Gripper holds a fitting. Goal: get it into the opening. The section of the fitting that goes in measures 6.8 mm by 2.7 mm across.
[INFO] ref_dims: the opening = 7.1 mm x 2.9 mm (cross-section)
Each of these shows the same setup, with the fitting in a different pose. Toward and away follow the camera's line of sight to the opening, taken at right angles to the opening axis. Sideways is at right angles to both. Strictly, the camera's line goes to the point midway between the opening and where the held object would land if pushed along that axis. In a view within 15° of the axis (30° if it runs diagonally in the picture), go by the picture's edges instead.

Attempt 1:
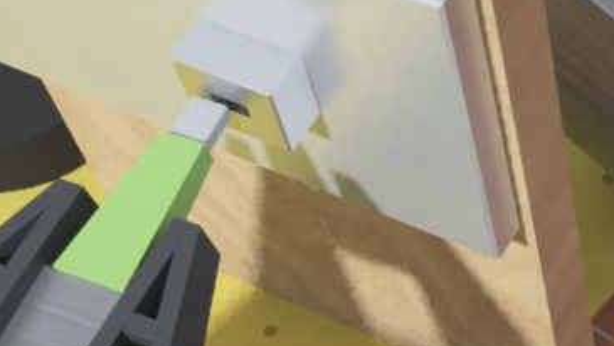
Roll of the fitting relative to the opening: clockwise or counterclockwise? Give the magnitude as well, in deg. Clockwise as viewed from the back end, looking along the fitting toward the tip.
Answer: counterclockwise, 3 degrees
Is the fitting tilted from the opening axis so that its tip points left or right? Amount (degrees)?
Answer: left, 5 degrees
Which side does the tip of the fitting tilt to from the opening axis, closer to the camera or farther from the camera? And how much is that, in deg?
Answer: closer, 2 degrees
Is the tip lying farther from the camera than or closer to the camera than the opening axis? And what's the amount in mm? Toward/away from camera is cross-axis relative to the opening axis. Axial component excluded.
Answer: farther, 2.2 mm
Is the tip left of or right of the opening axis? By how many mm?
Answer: left, 2.2 mm
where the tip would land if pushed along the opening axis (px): [215, 101]
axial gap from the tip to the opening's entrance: 0.8 mm

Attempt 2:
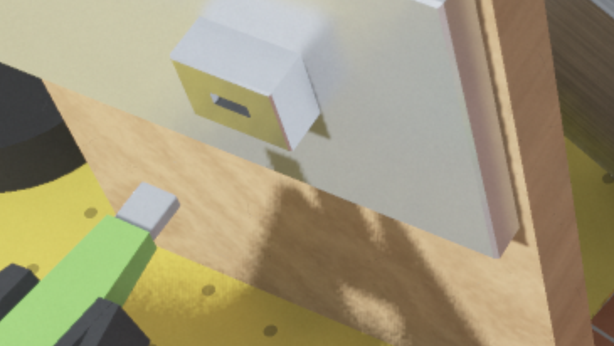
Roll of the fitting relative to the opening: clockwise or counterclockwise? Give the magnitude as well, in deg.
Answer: 0 degrees
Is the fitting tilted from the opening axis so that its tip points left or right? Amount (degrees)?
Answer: right, 1 degree
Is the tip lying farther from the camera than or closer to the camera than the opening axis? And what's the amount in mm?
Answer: farther, 6.2 mm
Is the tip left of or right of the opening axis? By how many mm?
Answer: left, 0.4 mm
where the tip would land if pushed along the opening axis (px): [218, 117]
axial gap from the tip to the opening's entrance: 16.3 mm

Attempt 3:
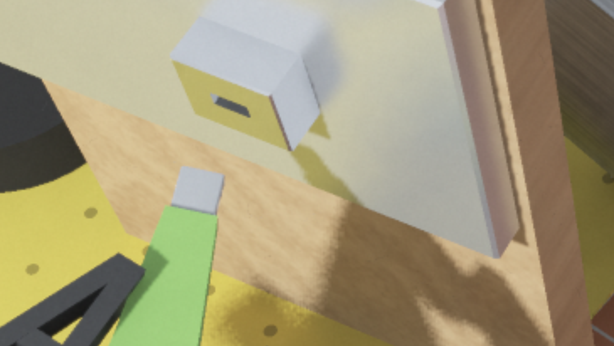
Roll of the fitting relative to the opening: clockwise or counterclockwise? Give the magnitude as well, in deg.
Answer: clockwise, 17 degrees
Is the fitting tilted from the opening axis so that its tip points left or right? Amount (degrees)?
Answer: left, 18 degrees
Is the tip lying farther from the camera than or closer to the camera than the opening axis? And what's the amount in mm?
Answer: farther, 2.6 mm
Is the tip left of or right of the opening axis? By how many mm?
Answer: right, 2.9 mm
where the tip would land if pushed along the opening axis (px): [241, 122]
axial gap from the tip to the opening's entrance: 11.1 mm

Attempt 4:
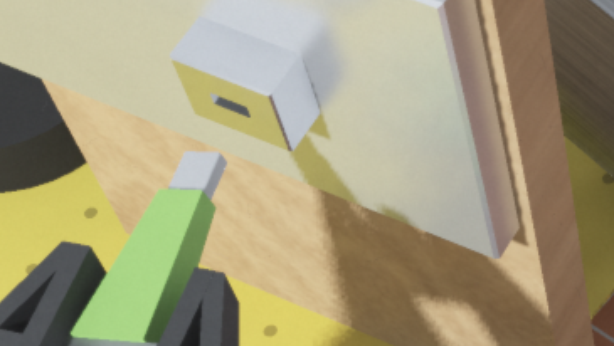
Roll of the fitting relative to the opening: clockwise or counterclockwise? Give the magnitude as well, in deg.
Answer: counterclockwise, 14 degrees
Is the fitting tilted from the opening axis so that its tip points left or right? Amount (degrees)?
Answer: left, 10 degrees
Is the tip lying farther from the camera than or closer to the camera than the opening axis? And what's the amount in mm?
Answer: farther, 1.0 mm
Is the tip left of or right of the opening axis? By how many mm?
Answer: right, 1.7 mm
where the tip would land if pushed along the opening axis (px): [238, 114]
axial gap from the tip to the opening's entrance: 9.1 mm

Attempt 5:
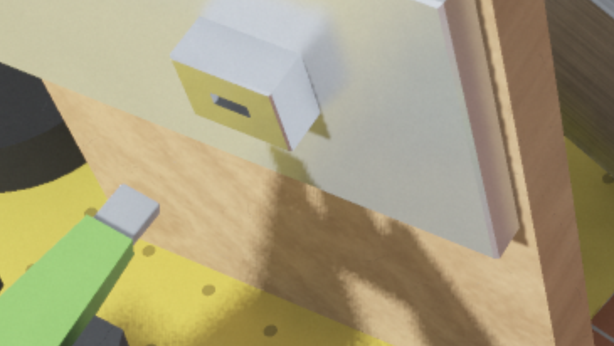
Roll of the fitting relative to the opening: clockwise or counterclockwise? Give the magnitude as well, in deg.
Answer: clockwise, 14 degrees
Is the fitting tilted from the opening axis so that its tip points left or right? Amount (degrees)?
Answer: right, 2 degrees
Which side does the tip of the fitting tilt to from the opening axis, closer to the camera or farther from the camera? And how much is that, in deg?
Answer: farther, 3 degrees
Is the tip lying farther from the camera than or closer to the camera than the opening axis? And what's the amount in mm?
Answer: farther, 1.6 mm
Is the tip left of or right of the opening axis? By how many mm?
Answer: left, 2.3 mm
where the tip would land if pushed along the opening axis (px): [215, 99]
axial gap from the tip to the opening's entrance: 20.7 mm

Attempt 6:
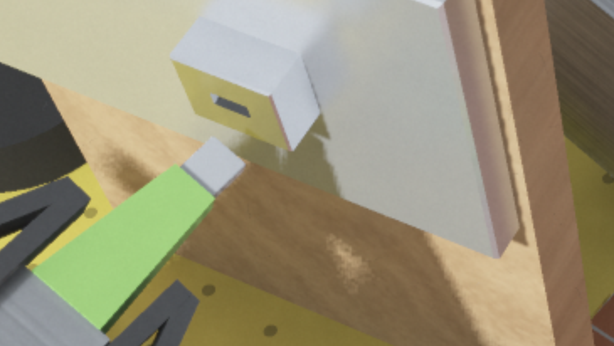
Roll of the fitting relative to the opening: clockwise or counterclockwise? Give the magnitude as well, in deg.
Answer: clockwise, 25 degrees
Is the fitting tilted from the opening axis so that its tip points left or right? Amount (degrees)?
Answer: right, 9 degrees
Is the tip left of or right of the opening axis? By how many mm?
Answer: right, 4.1 mm
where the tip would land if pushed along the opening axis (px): [253, 120]
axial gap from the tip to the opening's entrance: 7.1 mm

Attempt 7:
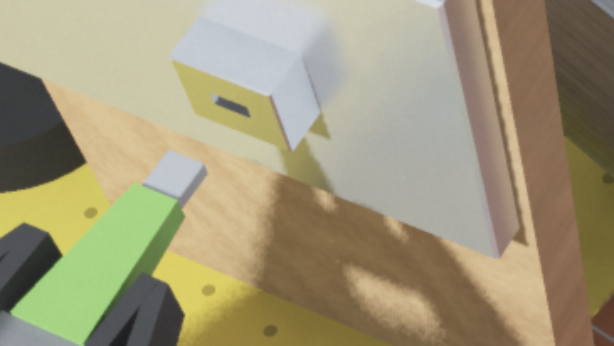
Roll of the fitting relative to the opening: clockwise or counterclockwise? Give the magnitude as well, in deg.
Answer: 0 degrees
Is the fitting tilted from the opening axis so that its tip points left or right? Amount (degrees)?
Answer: 0 degrees
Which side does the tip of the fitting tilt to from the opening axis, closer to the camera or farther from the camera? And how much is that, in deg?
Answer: 0 degrees
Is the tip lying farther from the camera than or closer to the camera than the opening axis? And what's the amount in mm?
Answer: 0.0 mm
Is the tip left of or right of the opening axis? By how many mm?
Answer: 0.0 mm
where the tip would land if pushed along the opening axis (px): [230, 105]
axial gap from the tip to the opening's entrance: 11.9 mm
